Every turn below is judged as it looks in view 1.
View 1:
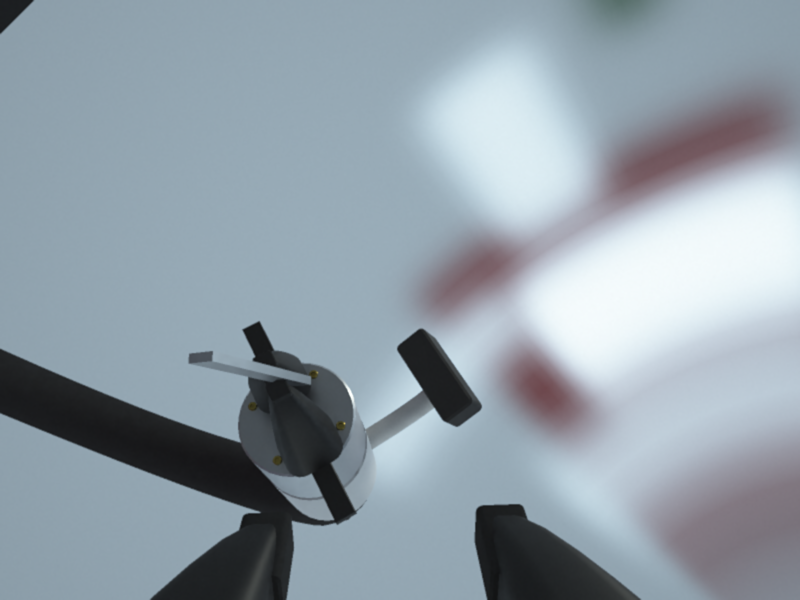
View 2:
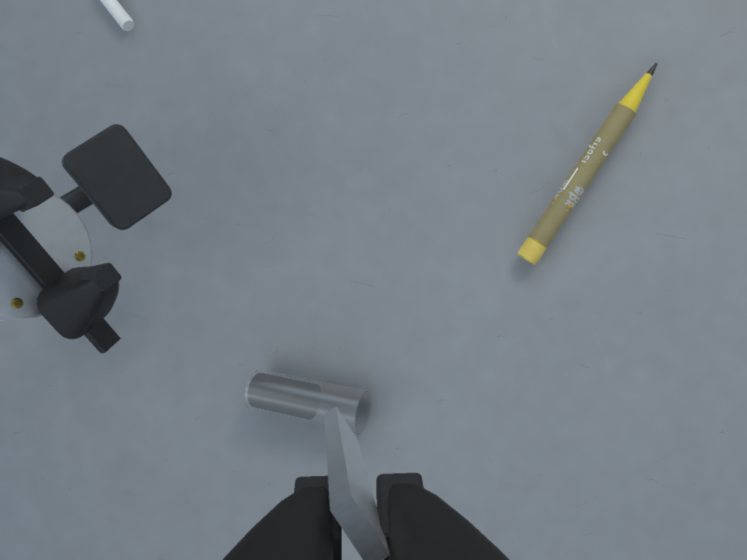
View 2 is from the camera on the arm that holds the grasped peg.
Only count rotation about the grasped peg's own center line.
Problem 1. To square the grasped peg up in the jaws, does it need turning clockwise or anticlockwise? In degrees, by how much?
Anticlockwise, 32°
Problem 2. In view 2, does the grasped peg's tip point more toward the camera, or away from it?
Away
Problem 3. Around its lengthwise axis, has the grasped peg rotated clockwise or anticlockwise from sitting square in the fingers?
Clockwise
